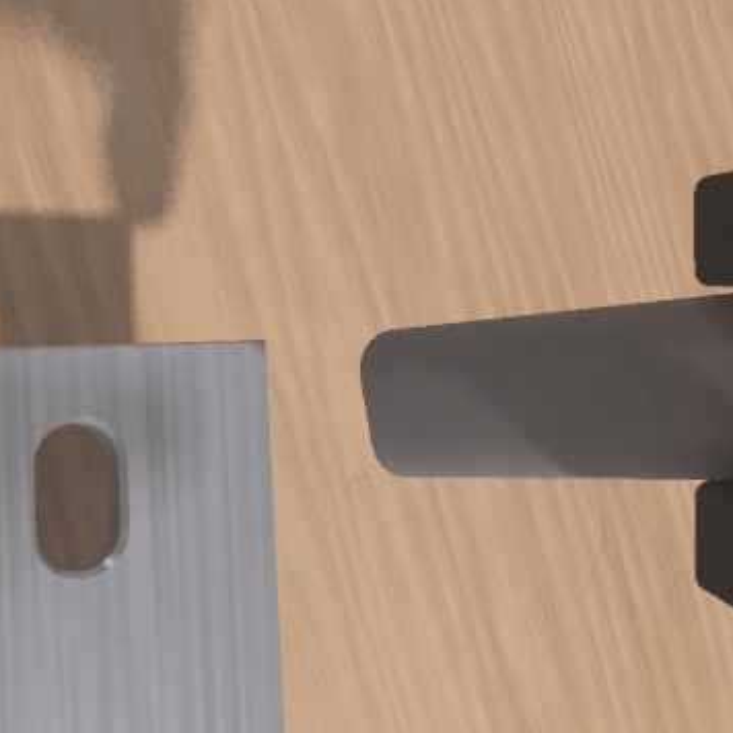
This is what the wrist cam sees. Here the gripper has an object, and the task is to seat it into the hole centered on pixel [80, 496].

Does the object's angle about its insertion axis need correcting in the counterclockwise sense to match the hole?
No.
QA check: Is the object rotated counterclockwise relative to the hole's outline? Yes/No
Yes
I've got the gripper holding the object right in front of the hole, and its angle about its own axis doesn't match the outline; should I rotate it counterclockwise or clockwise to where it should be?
Rotate it 8.0° clockwise.
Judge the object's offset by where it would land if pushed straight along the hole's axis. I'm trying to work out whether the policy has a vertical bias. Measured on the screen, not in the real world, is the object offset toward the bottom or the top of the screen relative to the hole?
Top
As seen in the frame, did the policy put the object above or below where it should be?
Above
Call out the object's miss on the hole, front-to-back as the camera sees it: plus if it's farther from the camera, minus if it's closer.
+22.8 mm
